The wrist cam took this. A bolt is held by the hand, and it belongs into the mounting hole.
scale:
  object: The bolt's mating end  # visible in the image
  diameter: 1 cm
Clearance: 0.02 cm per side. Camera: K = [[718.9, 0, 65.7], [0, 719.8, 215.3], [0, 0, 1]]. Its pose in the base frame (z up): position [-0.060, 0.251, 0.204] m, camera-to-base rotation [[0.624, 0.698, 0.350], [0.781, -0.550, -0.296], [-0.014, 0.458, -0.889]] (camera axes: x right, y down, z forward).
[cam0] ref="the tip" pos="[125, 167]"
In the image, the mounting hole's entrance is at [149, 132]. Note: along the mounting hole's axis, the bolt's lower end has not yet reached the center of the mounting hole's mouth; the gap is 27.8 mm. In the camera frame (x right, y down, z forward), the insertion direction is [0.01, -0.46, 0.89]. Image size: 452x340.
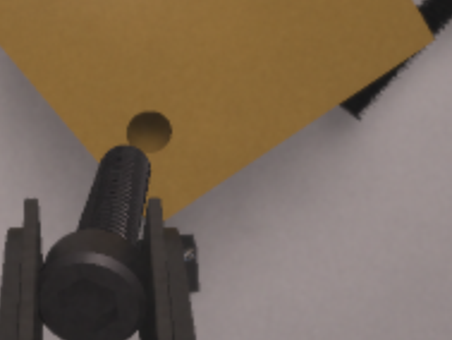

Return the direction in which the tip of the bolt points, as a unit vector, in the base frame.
[0.10, 0.13, -0.99]

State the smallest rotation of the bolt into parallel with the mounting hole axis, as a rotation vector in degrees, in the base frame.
[-7, 6, 0]

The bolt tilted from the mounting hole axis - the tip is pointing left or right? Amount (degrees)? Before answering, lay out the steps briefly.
Tip at [125, 167]
30 mm back along its center line: [105, 242]
If it were straight, that would be at [137, 244]
The difference has a component of 30.8 px left
At about 6.46 px/mm, that's 30.8 / 6.46 = 4.8 mm
Its back end leans asin(4.8 / 30) = 9° that way, so its tip points right
Answer: right, 9°

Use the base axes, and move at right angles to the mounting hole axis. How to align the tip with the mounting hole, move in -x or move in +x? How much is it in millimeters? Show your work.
Move right ≈ 6.2 mm, along [0.43, 0.90, 0.00]
Move away from the camera ≈ 4.9 mm, along [0.90, -0.43, 0.00]
x: 6.2 × 0.43 + 4.9 × 0.9 = 7.1 mm
Answer: +x, 7.1 mm

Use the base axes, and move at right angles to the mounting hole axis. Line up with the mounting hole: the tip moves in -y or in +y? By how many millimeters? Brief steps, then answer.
Move right ≈ 6.2 mm, along [0.43, 0.90, 0.00]
Move away from the camera ≈ 4.9 mm, along [0.90, -0.43, 0.00]
y: 6.2 × 0.9 + 4.9 × -0.43 = 3.5 mm
Answer: +y, 3.5 mm

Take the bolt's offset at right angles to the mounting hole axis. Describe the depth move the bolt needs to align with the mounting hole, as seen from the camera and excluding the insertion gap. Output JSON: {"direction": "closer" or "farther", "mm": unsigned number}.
{"direction": "farther", "mm": 4.9}

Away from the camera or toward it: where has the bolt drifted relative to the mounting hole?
Toward it

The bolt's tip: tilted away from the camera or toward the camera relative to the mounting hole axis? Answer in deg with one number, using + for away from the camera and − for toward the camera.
+2

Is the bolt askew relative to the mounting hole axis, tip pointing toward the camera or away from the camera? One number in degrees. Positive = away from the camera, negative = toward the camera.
+2

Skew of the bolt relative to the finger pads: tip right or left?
right

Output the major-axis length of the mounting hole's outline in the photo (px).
46 px

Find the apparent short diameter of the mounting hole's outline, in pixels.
42 px

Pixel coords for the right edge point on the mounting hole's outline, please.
[171, 127]

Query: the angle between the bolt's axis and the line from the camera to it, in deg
24°

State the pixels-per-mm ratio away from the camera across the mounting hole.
4.1

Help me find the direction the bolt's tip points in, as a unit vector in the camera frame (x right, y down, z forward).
[0.18, -0.45, 0.88]

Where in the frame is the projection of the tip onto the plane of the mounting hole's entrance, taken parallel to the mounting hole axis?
[118, 118]
